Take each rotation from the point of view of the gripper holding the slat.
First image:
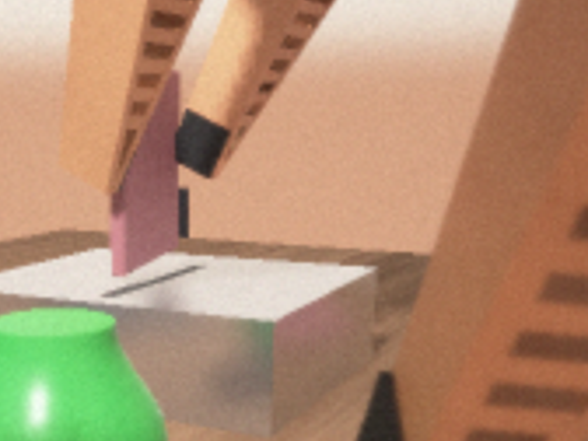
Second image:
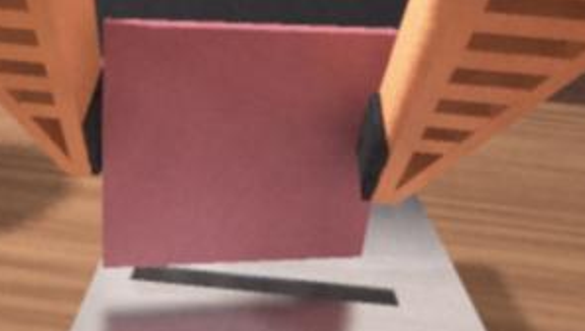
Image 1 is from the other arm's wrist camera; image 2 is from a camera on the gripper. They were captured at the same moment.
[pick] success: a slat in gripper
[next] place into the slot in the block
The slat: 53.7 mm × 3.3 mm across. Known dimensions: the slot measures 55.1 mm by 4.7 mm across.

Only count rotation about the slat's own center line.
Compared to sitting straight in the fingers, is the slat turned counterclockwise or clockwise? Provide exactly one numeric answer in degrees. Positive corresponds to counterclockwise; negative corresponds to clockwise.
13
